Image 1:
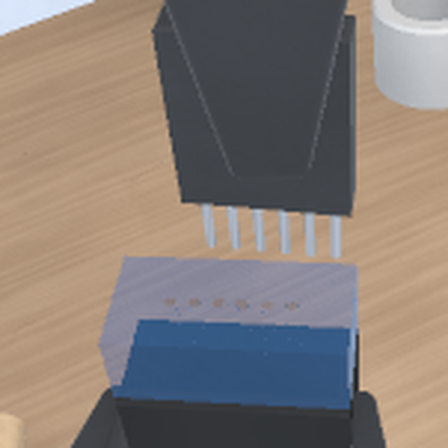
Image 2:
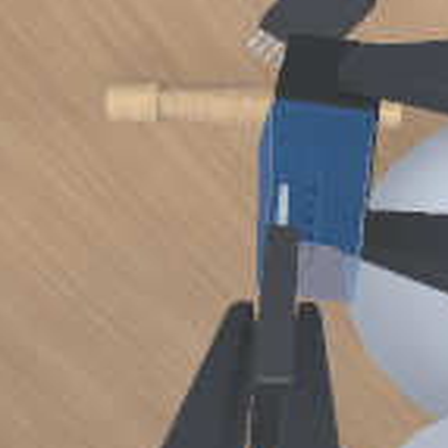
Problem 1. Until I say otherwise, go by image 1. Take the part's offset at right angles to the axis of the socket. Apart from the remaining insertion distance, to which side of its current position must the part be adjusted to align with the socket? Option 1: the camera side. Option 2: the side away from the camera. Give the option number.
1

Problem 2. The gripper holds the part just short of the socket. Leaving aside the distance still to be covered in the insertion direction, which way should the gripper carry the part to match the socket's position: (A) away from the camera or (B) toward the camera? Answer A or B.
B

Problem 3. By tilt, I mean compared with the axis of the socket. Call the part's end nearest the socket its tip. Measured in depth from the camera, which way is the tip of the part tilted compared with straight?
Away from the camera

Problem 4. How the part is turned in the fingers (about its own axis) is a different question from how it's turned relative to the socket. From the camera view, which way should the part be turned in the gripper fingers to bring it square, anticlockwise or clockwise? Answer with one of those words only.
anticlockwise

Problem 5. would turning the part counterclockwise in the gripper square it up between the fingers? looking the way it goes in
yes

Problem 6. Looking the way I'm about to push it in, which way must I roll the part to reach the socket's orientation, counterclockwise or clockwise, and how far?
Counterclockwise, 3°.

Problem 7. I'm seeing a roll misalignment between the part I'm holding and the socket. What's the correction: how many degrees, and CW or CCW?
3° CCW

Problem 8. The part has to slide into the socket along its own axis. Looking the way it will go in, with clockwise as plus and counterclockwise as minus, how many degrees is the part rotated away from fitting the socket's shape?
+3°

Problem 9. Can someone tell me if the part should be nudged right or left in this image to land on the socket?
It should be nudged left.

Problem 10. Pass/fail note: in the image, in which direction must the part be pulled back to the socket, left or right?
Left
